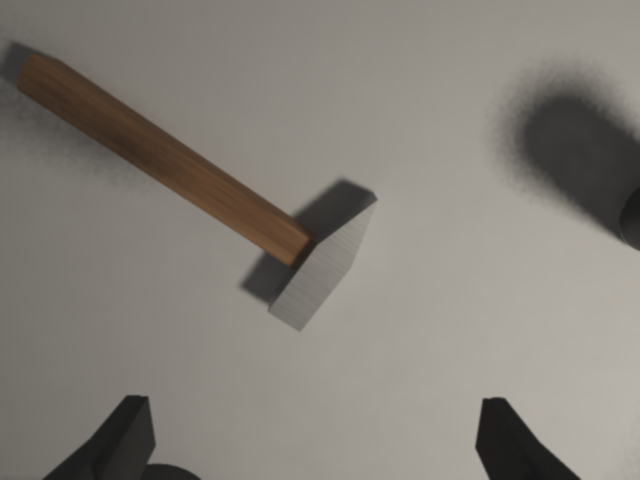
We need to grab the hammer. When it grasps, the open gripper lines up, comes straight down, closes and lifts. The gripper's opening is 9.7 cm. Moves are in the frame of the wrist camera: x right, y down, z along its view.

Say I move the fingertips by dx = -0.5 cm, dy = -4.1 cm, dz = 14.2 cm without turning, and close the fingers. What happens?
It's held firmly, and lifts cleanly.

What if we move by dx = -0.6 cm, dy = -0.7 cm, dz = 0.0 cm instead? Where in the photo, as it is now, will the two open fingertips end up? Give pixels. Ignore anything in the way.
(134, 396) and (459, 398)

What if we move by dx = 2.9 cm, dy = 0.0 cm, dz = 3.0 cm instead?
(264, 383) and (523, 385)
